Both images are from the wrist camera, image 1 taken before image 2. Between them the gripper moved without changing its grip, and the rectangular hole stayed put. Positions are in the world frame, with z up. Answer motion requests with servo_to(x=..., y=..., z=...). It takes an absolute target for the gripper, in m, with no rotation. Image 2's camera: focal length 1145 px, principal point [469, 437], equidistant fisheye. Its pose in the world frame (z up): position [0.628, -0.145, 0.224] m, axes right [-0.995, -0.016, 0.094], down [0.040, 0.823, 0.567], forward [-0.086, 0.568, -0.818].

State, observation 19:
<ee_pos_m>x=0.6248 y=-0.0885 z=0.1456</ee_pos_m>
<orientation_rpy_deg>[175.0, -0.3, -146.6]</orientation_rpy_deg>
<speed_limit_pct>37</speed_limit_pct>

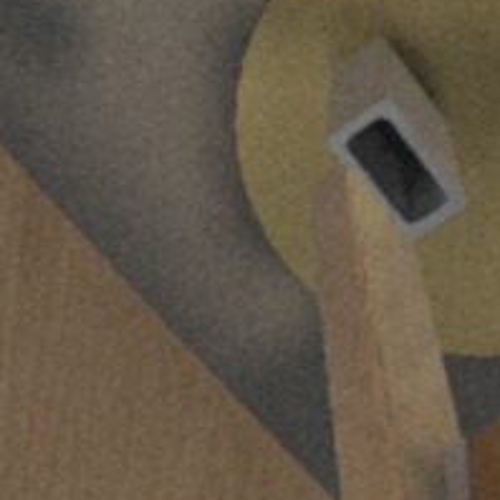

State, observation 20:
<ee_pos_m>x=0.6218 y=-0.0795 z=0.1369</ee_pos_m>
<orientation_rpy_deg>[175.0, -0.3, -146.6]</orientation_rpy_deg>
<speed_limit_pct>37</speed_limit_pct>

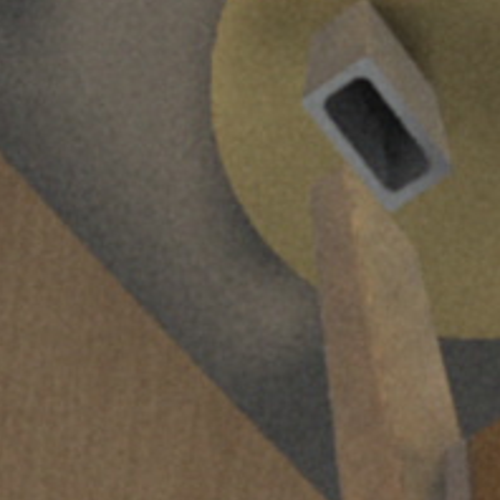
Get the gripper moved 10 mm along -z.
servo_to(x=0.6218, y=-0.0795, z=0.1269)
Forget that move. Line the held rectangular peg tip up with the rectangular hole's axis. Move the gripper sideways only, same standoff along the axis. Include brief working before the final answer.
Now at x=0.6218 y=-0.0795 z=0.1369
Move by x=-0.0025 y=-0.0032 z=0.0000
x: 0.6218 - 0.0025 = 0.6193
y: -0.0795 - 0.0032 = -0.0827
z: 0.1369 + 0.0000 = 0.1369
=> servo_to(x=0.6193, y=-0.0827, z=0.1369)
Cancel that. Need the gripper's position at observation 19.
x=0.6248 y=-0.0885 z=0.1456
